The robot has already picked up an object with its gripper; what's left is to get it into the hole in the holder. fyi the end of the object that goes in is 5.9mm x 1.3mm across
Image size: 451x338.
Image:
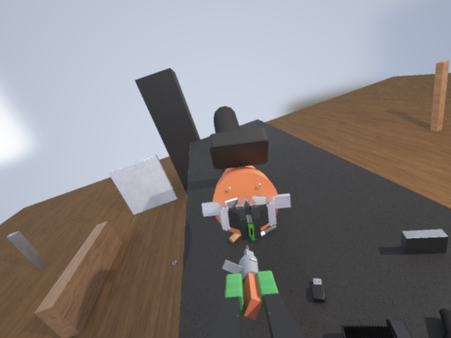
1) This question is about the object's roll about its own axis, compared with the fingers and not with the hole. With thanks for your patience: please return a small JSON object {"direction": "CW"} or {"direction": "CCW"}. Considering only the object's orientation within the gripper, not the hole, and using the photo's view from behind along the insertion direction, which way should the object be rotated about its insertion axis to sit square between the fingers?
{"direction": "CCW"}
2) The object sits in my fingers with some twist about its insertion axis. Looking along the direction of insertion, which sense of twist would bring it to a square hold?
Counterclockwise
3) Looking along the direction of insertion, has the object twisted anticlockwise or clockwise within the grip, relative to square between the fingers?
clockwise
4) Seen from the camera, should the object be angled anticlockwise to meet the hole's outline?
Yes
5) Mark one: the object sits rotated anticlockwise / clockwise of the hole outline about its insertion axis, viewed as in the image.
clockwise
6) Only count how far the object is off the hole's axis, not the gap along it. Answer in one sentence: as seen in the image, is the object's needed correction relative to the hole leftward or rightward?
Its needed correction is rightward.
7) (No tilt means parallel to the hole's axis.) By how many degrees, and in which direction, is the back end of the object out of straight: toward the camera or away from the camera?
8°, toward the camera
